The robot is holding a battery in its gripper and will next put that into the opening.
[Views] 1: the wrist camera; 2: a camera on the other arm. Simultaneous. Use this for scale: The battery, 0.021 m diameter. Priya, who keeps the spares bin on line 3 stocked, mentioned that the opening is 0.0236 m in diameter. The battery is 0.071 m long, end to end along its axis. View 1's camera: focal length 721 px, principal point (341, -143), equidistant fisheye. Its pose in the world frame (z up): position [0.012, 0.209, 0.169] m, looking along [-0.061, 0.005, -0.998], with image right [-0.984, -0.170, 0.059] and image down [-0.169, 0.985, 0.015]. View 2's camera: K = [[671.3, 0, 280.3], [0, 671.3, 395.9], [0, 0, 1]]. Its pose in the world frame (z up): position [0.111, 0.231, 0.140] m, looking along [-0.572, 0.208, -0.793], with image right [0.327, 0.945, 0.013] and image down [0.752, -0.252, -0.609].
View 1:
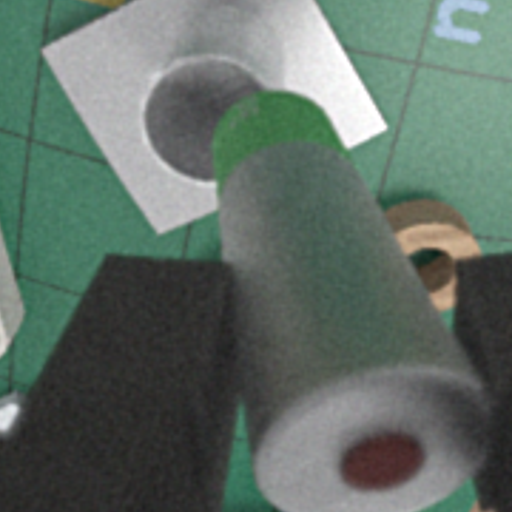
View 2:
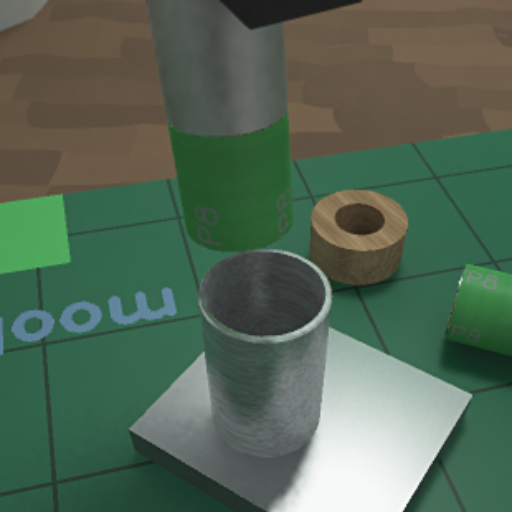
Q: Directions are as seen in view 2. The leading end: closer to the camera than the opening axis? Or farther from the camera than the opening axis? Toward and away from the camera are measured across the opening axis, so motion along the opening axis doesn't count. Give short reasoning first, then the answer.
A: View 2: leading end at (239, 223), opening at (265, 291)
View 1: leading end at (275, 146), opening at (208, 124)
Let g be the gap along the axis, d the offset away from view 2's camera, and s the offset to the right in view 2
s ≈ -4.6 mm
In view 2 it looks 13.2 mm out along the axis: 0.72 g + 0.69 d + 0.02 s = 13.2
In view 1 it looks 11.6 mm across the axis (right is positive): 0.99 d - 0.14 s = 11.6
Solving: g = 7.9 mm, d = 11.1 mm
Answer: farther

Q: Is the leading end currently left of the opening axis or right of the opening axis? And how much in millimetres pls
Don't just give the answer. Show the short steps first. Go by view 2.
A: Leading end at (239, 223), opening at (265, 291)
Gap along the axis ≈ 7.8 mm
Pushed straight in, it lands at (241, 254)
Its miss has a component of 23.1 px left
Scale that way ≈ 5.01 px/mm
Offset = 23.1 / 5.01 = 4.6 mm
Answer: 4.6 mm left

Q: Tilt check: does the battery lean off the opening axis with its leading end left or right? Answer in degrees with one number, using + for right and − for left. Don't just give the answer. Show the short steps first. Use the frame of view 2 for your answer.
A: Leading end at (239, 223)
30 mm back along its center line: (221, 61)
If it were straight, that would be at (233, 71)
The difference has a component of 11.7 px left
At about 6.19 px/mm, that's 11.7 / 6.19 = 1.9 mm
Its back end leans asin(1.9 / 30) = 4° that way, so its leading end points right
Answer: +4

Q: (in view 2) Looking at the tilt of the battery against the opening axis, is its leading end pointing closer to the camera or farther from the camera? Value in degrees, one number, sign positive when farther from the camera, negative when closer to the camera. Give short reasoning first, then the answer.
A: If it were straight, the battery would be seen about 52° from end-on
It's seen about 60° from end-on
Its back end leans 60 - 52 = 8° farther from the camera, so its leading end points closer to the camera
Answer: -8
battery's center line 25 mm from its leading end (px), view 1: (297, 217)
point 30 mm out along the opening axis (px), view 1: (184, 202)
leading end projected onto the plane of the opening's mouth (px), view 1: (276, 129)

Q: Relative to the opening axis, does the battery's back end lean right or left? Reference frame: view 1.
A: right
